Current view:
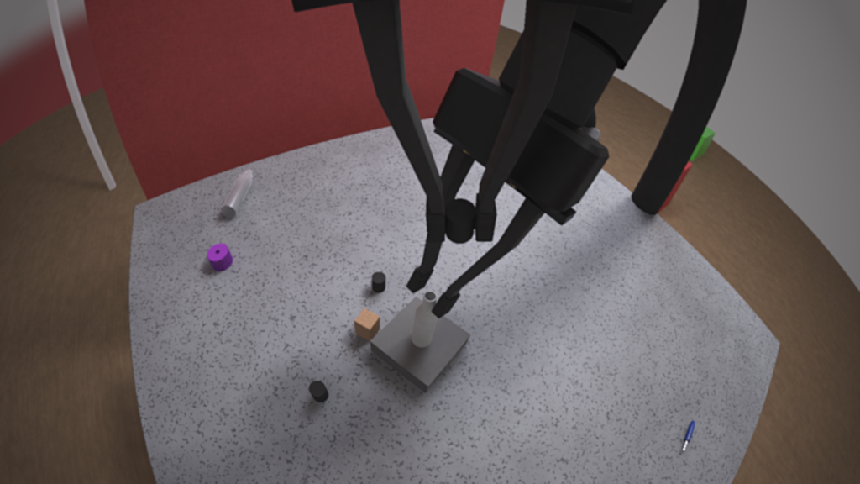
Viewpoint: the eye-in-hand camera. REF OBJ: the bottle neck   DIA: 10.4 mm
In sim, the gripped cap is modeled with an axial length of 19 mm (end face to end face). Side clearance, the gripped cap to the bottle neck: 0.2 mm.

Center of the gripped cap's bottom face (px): (459,231)
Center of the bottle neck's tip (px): (430,295)
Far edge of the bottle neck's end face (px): (431,290)
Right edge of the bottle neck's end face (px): (437,297)
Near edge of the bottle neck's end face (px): (429,301)
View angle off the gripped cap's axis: 34°
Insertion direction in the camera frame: [-0.11, 0.68, 0.72]
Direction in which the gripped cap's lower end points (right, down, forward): [0.04, 0.53, 0.84]
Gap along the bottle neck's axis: 0.0894 m
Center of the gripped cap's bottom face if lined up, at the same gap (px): (448,207)
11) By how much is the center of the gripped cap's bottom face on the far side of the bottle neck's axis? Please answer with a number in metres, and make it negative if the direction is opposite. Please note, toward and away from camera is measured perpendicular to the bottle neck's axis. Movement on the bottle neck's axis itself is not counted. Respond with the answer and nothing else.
-0.0179
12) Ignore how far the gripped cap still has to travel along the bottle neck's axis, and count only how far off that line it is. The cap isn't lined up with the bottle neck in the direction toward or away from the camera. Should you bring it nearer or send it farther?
Farther
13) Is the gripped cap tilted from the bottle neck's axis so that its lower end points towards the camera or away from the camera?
Away
